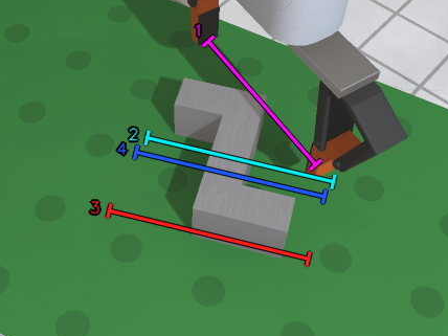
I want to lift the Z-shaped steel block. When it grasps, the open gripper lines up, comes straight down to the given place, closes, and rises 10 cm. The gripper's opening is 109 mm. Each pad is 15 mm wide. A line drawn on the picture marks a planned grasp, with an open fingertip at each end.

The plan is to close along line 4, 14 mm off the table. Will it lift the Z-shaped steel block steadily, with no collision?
Yes.
